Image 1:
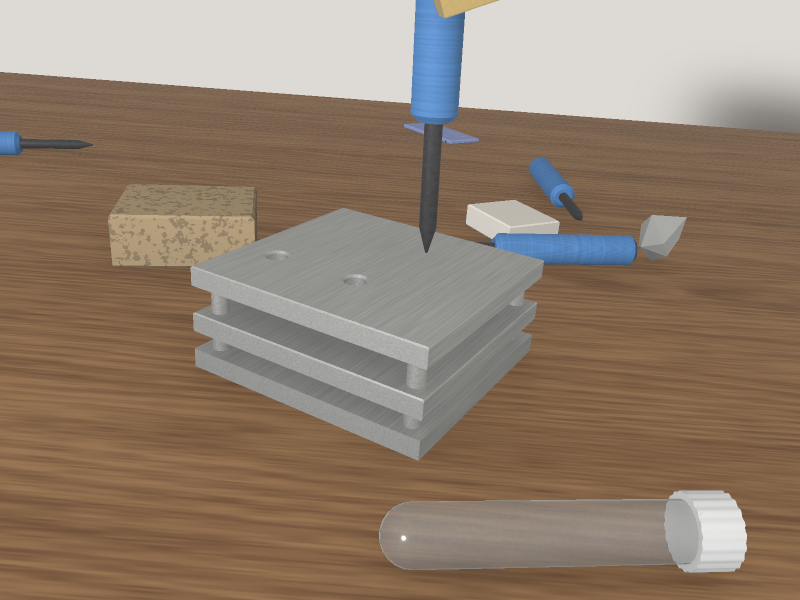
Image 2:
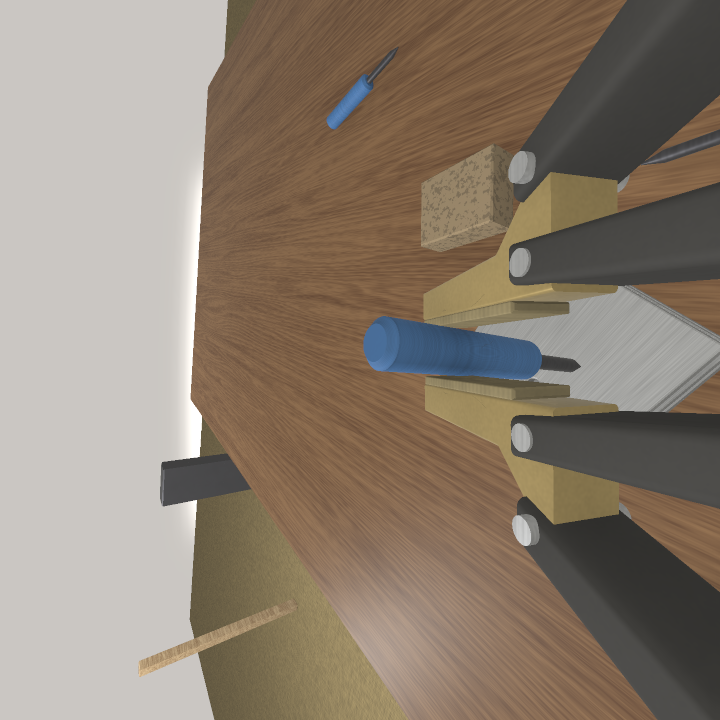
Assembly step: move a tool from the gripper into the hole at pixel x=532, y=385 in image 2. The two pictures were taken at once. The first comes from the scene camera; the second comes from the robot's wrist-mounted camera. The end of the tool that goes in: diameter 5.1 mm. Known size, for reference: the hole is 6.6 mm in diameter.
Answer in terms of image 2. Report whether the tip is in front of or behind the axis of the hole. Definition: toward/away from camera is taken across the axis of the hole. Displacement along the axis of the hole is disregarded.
In front
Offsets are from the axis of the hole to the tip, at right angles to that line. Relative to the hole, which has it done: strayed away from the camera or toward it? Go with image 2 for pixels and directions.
toward
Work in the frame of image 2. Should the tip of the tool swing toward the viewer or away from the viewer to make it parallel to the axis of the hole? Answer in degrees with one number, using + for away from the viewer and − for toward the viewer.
1
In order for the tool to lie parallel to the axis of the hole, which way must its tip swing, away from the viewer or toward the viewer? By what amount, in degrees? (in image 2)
Away, 1 deg
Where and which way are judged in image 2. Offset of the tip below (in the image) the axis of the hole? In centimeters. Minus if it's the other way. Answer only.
-0.7
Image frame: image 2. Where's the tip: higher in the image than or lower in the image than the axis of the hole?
Higher
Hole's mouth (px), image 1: [355, 279]
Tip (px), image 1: [426, 252]
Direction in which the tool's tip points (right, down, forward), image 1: [-0.04, 0.93, 0.37]
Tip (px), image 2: [579, 366]
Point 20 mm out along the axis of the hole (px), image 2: [506, 386]
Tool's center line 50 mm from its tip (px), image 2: [503, 357]
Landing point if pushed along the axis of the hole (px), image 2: [585, 366]
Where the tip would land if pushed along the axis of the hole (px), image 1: [424, 267]
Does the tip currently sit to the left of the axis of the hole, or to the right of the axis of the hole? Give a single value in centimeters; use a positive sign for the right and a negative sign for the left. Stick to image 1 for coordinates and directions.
2.0
